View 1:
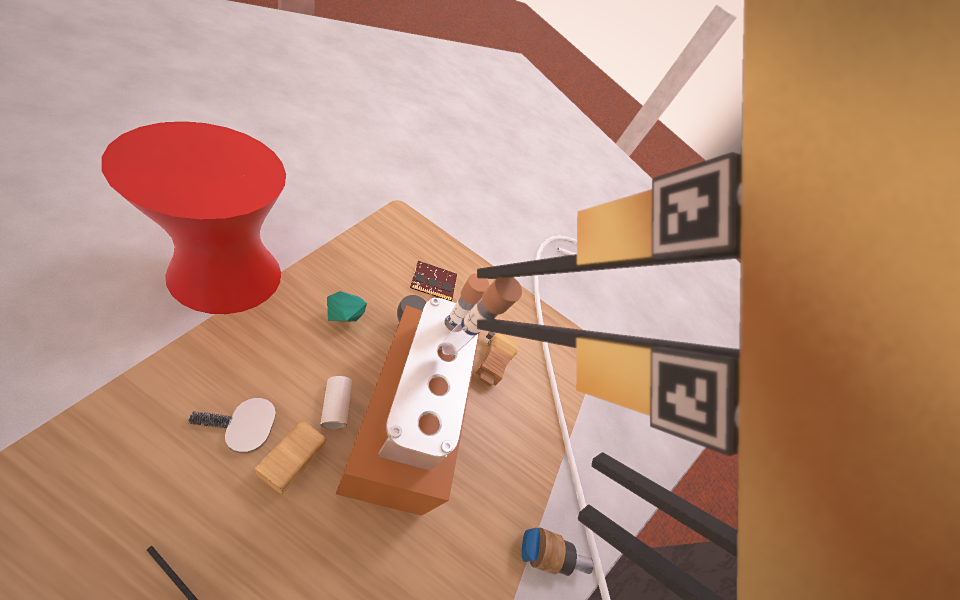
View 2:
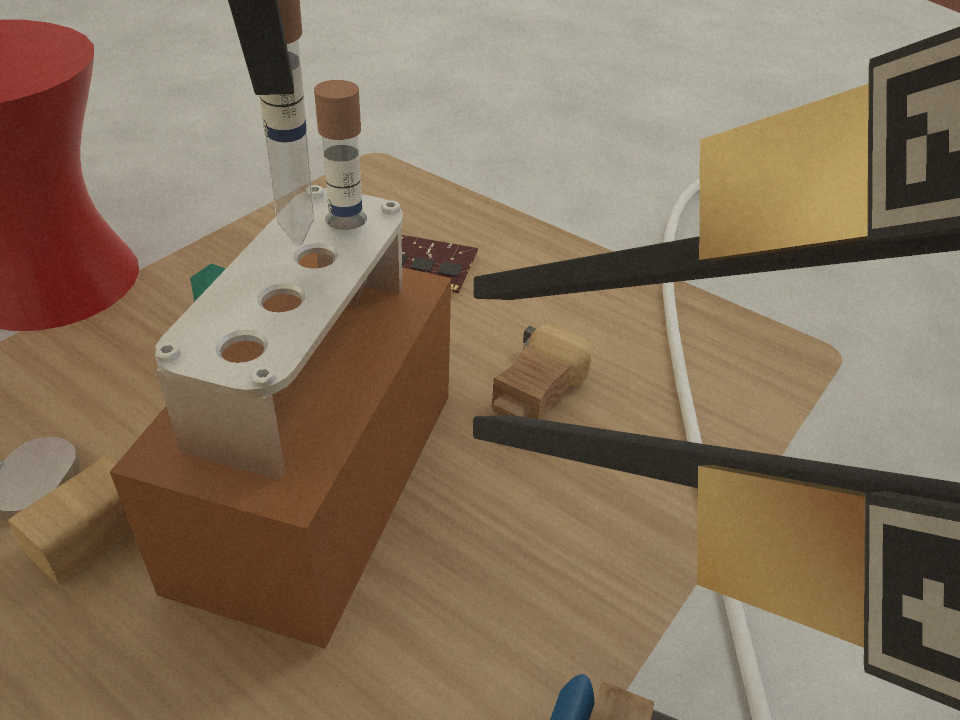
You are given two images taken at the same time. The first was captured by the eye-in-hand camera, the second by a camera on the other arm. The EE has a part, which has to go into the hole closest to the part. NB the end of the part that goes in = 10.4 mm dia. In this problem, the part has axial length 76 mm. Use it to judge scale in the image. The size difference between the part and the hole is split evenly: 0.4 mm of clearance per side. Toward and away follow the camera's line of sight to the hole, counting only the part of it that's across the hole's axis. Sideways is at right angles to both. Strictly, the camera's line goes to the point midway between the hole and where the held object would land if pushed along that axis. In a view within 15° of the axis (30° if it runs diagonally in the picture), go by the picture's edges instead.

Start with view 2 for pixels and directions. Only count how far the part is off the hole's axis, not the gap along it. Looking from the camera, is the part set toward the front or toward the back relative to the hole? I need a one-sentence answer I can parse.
It is set toward the front.
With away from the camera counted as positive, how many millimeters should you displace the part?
2.9 mm
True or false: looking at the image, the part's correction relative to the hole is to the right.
True
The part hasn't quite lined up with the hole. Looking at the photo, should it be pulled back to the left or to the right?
It should be pulled back to the right.
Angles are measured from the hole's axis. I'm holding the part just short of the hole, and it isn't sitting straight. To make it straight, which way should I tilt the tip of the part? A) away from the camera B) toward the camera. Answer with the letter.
B
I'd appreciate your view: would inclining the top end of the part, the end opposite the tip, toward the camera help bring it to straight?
No
